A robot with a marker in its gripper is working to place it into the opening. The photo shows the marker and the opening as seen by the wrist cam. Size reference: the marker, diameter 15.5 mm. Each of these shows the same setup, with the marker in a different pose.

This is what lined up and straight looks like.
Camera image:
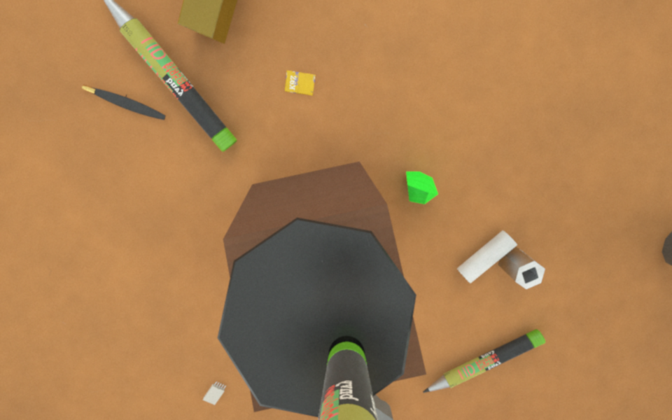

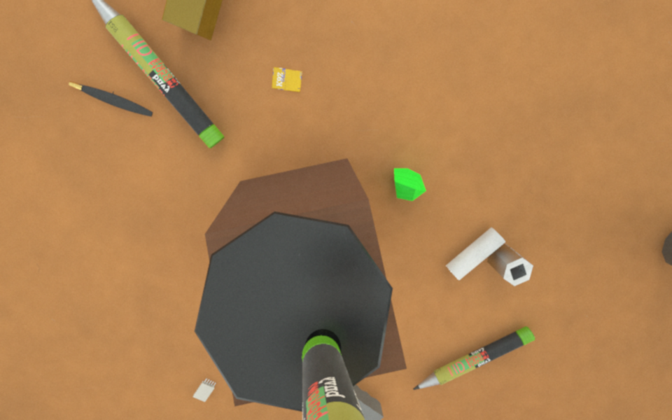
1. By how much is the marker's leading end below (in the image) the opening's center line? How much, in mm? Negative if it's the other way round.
0
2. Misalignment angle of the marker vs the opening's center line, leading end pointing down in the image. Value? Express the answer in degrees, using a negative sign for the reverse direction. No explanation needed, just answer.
-2
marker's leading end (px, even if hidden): [321, 354]

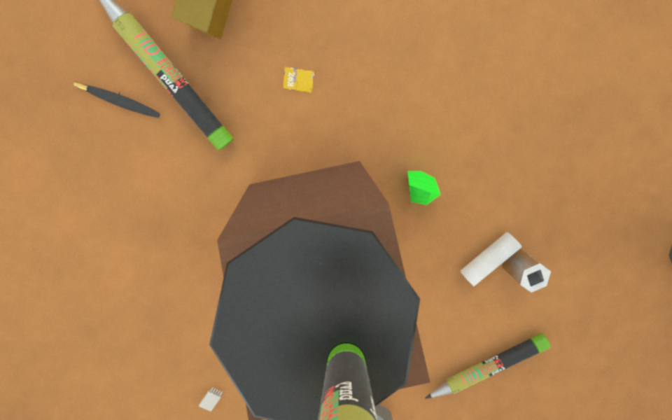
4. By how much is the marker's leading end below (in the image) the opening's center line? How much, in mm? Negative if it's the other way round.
0
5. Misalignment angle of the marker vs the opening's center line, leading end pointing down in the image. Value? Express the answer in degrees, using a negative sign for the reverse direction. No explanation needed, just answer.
0
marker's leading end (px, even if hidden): [346, 362]

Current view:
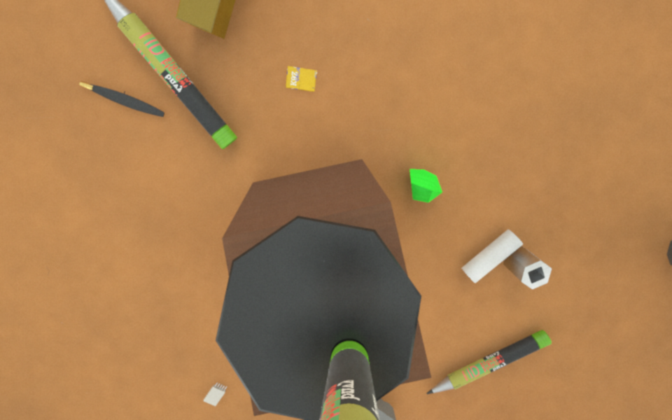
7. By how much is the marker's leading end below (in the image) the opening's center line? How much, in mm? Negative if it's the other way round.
0
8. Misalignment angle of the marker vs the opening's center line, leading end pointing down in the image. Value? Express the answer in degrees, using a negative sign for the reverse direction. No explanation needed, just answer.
0
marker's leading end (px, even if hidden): [349, 359]

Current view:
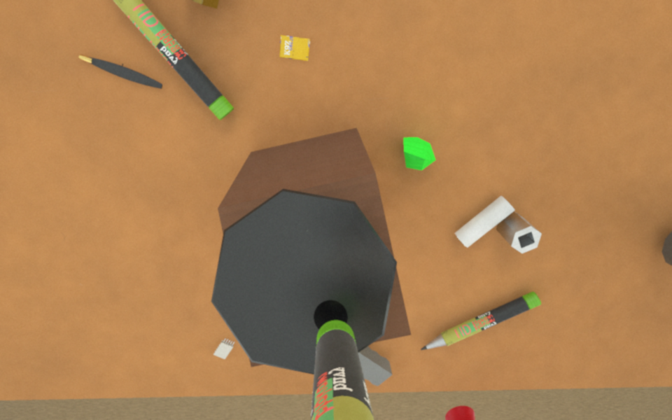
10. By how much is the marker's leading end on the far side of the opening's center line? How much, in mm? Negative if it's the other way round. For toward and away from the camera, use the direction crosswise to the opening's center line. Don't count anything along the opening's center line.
2
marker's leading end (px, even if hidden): [335, 338]

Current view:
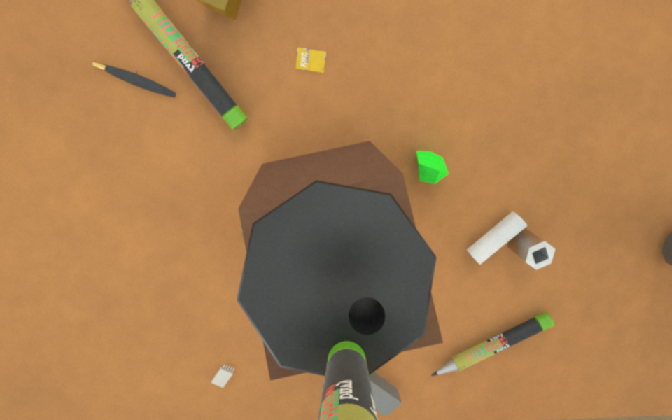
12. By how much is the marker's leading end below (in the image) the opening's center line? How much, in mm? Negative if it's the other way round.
17
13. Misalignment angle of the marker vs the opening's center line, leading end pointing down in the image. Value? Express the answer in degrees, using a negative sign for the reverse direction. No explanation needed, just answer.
0
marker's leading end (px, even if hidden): [346, 359]
